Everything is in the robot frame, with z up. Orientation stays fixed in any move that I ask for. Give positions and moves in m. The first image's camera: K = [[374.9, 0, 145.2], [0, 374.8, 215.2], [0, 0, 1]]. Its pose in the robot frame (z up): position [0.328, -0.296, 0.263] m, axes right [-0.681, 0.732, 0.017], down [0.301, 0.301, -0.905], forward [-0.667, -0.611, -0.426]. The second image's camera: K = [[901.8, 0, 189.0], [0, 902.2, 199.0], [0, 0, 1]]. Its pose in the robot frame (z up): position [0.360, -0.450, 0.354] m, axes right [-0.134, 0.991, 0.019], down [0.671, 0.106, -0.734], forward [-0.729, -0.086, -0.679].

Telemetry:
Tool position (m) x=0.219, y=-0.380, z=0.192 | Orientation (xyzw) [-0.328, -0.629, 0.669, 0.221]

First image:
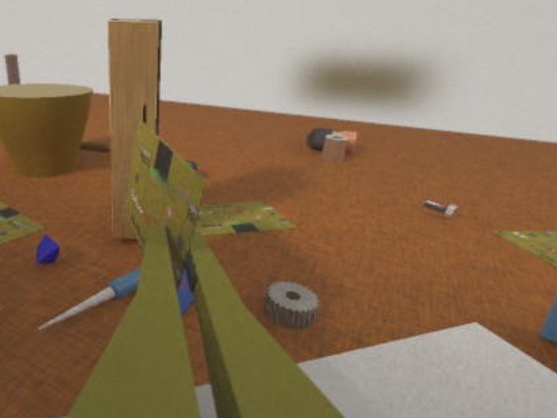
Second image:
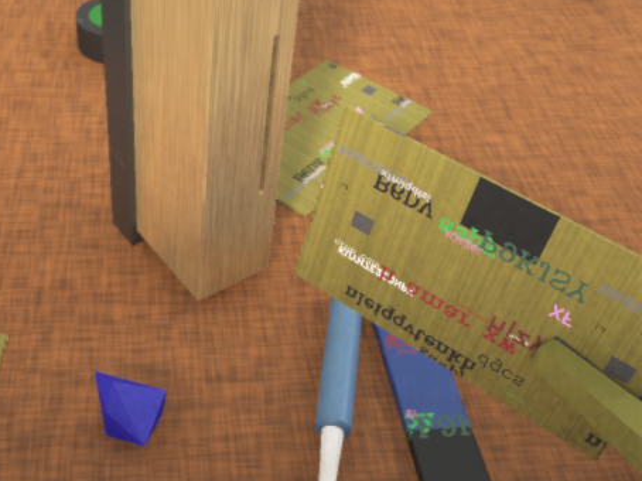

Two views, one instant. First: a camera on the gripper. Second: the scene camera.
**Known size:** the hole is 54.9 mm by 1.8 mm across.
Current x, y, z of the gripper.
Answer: x=0.219, y=-0.380, z=0.192
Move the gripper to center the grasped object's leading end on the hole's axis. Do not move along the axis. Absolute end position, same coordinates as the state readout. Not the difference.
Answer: x=0.215, y=-0.376, z=0.194
